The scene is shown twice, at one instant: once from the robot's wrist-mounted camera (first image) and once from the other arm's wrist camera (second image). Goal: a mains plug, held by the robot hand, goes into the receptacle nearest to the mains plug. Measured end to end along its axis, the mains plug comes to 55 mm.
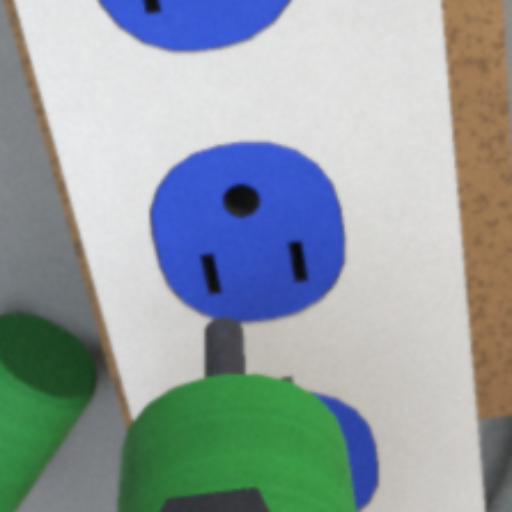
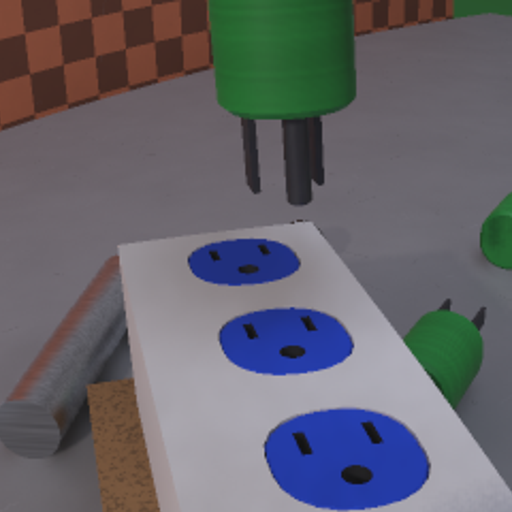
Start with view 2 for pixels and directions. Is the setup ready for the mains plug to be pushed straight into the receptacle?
No. Tilt the mains plug's tail end 2 degrees right, pivoting on its tip. Move the mains plug 2 mm left. Then push it straight in.
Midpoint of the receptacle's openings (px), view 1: [248, 237]
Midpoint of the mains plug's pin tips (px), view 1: [232, 370]
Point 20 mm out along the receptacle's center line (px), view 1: [247, 314]
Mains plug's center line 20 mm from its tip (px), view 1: [237, 476]
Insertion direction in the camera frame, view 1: [0.00, -0.59, 0.81]
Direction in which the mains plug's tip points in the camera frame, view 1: [-0.04, -0.59, 0.80]
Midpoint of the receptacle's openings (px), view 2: [285, 338]
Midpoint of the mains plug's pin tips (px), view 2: [291, 192]
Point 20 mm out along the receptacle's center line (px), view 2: [283, 250]
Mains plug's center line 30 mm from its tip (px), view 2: [282, 40]
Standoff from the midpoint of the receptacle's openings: 32 mm
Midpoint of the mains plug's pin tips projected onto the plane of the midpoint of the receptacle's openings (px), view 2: [293, 337]
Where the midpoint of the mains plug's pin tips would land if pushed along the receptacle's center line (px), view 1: [235, 238]
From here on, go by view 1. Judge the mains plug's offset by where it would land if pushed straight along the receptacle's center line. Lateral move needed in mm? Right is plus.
2 mm
